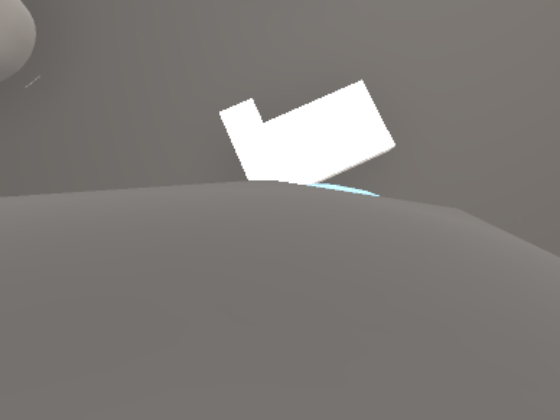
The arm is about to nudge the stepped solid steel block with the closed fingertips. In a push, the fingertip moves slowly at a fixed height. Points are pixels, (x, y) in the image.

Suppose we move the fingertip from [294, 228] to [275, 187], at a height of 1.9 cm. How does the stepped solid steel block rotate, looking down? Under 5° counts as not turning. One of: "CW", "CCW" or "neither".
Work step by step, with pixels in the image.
In the image, it goes mostly up.
The center of mass is at [293, 148].
The push's line passes left of the center of mass.
Pushing up, left of the center of mass, turns it clockwise.
Answer: CW
